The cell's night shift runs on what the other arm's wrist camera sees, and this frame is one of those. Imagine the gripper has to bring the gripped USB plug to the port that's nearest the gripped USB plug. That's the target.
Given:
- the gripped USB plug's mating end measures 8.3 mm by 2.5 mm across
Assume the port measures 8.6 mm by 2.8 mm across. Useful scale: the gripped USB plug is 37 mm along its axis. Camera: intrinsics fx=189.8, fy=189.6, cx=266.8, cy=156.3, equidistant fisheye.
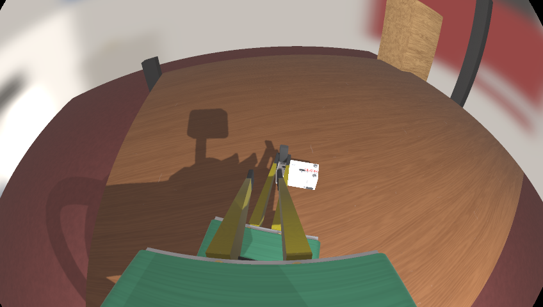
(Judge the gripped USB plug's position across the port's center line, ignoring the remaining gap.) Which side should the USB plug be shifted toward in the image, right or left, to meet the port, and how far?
Right, 3.6 mm
